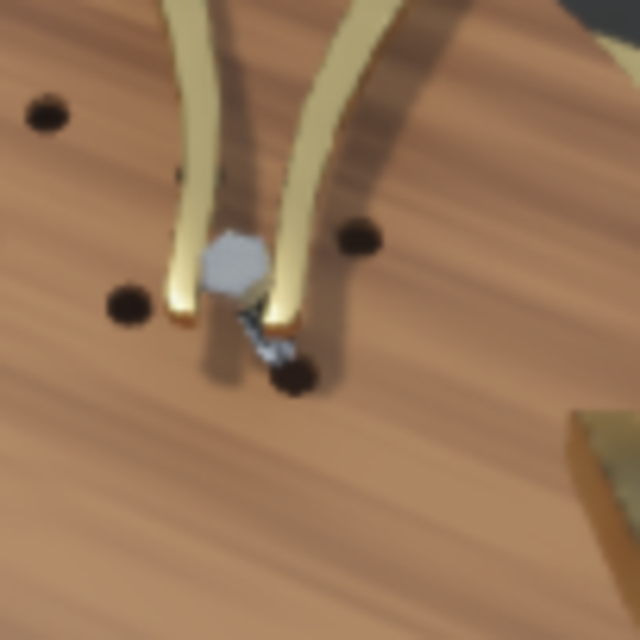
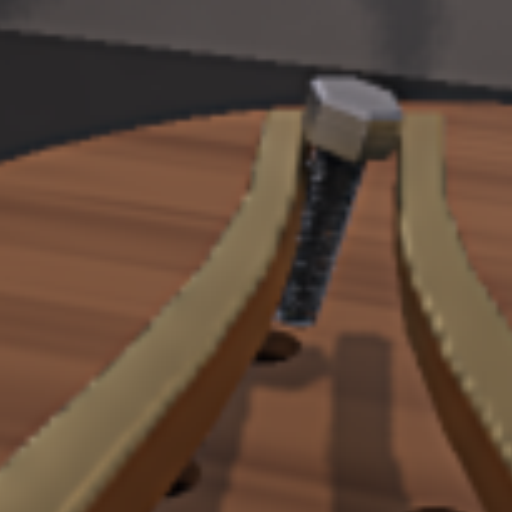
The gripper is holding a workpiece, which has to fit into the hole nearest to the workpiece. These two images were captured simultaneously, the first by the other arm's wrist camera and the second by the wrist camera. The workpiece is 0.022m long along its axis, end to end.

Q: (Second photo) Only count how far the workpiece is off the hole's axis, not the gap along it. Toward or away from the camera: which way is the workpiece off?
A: Toward the camera
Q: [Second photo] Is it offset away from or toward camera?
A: Toward
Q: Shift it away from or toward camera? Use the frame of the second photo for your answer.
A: Away
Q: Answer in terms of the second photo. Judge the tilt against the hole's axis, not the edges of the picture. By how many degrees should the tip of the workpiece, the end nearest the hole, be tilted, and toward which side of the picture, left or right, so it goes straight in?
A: 16° to the right
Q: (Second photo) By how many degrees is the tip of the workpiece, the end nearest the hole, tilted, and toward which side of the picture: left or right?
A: 16° to the left
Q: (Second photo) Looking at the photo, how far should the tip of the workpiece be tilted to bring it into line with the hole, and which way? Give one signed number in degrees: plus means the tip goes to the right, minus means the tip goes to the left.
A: 16°
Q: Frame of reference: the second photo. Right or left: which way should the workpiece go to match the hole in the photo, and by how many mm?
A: Left, 2.2 mm
